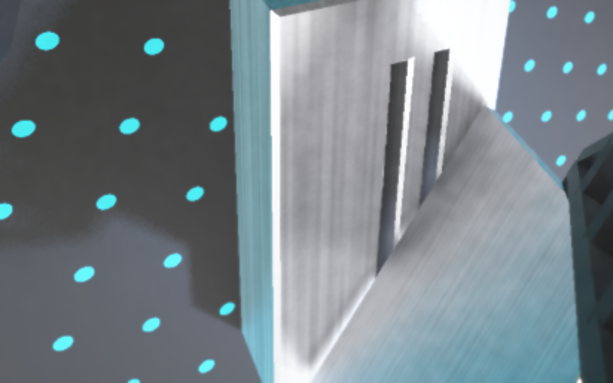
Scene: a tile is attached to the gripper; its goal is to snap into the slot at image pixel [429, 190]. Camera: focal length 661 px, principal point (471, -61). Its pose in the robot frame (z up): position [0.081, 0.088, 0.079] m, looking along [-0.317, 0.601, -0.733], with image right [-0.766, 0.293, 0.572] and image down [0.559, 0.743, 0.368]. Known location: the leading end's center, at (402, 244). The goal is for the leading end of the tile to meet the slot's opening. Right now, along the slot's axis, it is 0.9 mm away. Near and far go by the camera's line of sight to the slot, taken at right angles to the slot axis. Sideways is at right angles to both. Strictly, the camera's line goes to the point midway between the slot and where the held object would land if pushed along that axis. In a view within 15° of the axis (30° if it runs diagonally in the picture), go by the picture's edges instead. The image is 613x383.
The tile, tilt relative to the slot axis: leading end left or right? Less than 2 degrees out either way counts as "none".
right

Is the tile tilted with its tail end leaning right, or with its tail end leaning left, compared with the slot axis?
left
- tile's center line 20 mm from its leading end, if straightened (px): (480, 354)
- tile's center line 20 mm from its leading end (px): (452, 347)

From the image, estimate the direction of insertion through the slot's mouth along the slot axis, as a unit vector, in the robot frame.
[0.00, 0.00, -1.00]

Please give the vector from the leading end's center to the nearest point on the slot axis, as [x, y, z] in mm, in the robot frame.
[-7.6, -4.4, 0.0]
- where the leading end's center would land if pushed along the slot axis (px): (400, 240)

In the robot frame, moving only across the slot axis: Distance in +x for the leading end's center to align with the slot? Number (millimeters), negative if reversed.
-7.6

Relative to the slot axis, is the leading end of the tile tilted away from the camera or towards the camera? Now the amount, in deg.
away, 14 degrees

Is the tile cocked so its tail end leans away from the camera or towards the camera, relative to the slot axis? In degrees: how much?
towards, 14 degrees

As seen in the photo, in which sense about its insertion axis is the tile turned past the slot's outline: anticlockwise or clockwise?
clockwise

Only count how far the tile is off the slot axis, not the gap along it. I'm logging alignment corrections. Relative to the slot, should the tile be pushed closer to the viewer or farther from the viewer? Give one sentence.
It should be pushed closer to the viewer.

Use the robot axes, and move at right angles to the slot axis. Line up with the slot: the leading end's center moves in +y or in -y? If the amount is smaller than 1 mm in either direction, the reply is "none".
-y
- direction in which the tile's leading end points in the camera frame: [-0.40, -0.23, 0.89]
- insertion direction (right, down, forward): [-0.57, -0.37, 0.73]
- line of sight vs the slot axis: 54 degrees
